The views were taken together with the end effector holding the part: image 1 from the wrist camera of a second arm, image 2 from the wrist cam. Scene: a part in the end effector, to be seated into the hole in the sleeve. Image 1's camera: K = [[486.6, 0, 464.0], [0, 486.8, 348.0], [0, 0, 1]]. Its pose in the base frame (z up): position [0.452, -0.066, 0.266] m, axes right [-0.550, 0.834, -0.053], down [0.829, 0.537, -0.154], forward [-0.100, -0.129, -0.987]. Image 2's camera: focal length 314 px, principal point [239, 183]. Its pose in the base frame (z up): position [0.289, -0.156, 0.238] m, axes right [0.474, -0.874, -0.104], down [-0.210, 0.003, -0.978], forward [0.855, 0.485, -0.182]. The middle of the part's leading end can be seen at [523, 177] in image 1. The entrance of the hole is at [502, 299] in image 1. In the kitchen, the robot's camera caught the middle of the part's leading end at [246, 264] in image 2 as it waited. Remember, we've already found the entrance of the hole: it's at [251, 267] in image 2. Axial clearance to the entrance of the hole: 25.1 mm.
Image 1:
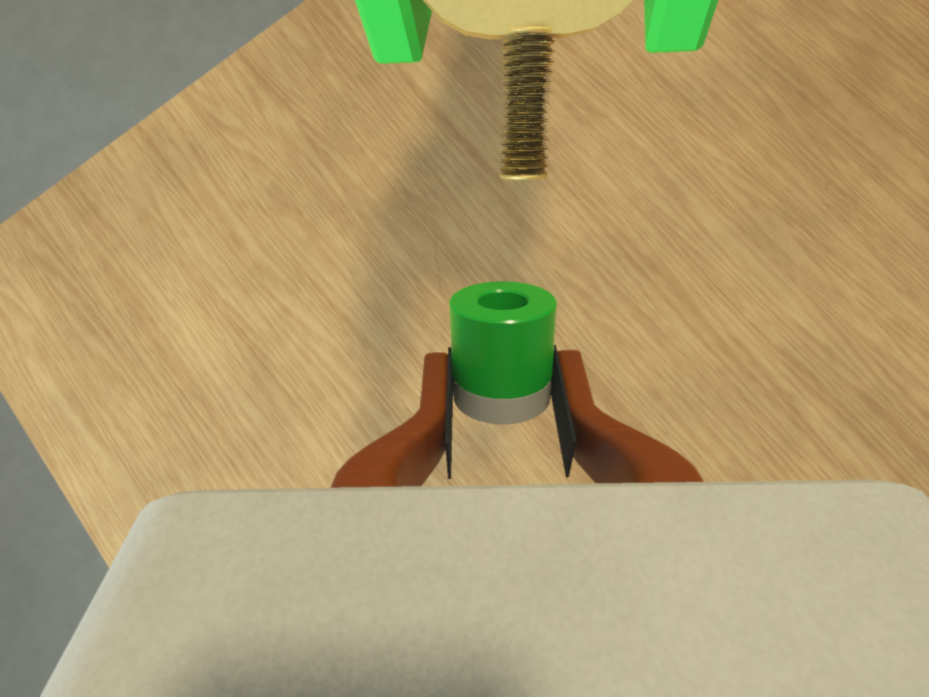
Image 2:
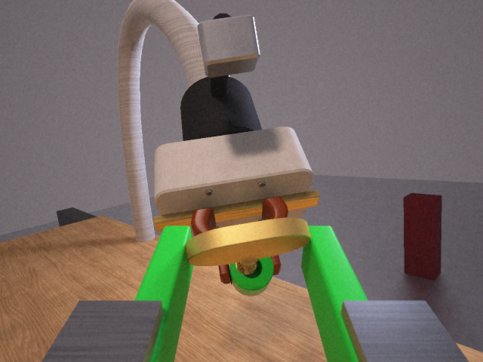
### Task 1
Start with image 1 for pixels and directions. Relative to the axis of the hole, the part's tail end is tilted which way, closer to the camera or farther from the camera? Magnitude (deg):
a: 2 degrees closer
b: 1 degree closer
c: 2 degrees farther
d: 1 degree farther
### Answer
c
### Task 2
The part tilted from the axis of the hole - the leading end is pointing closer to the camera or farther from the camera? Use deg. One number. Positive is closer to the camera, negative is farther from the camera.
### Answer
2
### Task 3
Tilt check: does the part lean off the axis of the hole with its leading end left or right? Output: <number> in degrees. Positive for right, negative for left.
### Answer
0
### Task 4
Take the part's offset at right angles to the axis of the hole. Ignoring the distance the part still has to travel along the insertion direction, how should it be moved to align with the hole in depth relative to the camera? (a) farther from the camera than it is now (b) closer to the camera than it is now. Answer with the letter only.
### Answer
b
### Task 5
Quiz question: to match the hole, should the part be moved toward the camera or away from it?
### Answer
Toward it
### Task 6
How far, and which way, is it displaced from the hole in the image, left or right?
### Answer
4 mm right
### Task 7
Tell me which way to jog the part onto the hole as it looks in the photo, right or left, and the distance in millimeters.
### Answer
Left, 4 millimeters
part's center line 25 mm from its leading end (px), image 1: [528, 30]
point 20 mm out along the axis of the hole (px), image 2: [253, 258]
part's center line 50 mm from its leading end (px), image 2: [249, 236]
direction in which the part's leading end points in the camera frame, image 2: [0.00, 0.41, 0.91]
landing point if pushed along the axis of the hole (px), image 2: [245, 274]
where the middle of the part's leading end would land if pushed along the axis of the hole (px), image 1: [520, 293]
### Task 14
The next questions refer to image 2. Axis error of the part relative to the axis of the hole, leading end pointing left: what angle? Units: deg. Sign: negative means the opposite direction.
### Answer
0
